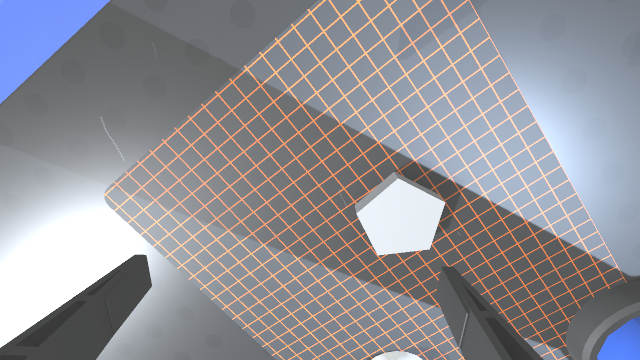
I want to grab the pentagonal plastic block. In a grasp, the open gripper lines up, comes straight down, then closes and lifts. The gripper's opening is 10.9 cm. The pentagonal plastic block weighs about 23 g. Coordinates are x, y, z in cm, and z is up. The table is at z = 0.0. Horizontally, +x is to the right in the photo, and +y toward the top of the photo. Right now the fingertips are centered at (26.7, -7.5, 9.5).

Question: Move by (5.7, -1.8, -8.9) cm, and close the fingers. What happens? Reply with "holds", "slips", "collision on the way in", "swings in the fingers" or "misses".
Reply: holds

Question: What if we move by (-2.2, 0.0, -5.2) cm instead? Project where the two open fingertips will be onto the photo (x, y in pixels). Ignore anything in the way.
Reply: (158, 210) and (364, 218)

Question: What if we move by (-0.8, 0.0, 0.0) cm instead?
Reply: (128, 270) and (416, 281)
